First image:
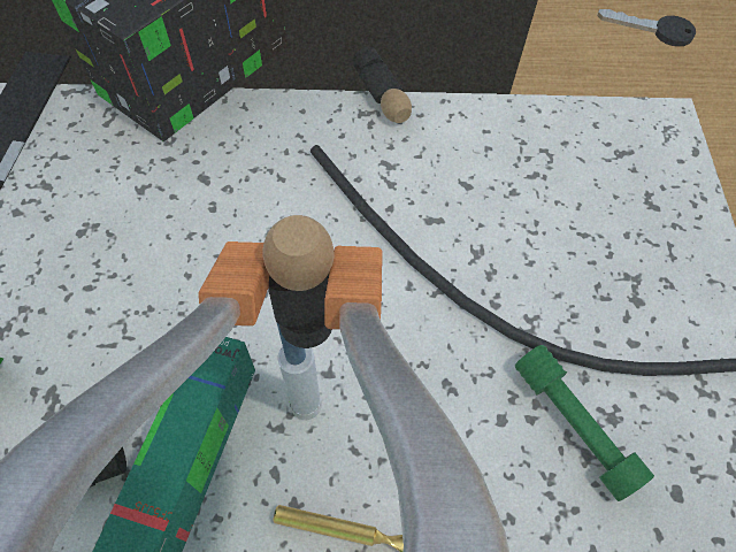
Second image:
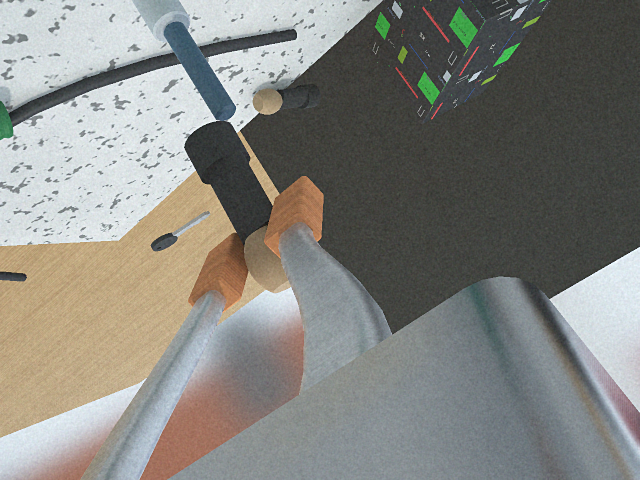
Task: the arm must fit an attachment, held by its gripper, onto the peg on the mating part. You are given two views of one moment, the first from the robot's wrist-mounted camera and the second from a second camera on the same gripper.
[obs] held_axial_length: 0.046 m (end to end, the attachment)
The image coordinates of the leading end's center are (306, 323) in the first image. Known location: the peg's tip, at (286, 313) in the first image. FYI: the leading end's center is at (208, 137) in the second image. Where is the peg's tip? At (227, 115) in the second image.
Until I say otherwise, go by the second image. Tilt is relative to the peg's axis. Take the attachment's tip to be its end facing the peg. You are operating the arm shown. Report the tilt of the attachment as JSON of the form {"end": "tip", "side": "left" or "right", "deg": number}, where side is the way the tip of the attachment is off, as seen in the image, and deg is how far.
{"end": "tip", "side": "right", "deg": 2}
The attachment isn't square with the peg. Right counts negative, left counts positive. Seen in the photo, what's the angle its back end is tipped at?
2°
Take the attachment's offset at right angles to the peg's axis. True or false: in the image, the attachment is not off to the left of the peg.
False
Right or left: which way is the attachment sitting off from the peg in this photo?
left
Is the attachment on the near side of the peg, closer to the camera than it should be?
Yes
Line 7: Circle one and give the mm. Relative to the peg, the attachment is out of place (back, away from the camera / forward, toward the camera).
Forward, toward the camera, 2 mm
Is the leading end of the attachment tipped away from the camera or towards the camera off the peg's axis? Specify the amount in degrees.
away, 1°
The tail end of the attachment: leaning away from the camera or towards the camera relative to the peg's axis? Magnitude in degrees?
towards, 1°
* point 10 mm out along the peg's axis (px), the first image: (283, 296)
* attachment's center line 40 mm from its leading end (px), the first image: (298, 249)
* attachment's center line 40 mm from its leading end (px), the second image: (279, 264)
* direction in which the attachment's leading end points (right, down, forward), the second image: [-0.49, -0.84, 0.23]
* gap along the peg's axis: 4 mm
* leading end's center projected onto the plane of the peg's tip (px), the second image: (201, 126)
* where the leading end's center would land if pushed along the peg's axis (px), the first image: (307, 329)
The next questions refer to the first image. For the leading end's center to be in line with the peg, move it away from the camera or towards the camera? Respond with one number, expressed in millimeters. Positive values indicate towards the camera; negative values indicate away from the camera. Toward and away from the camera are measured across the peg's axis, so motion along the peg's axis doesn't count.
-6
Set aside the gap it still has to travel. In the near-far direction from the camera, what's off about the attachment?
It's too near the camera.
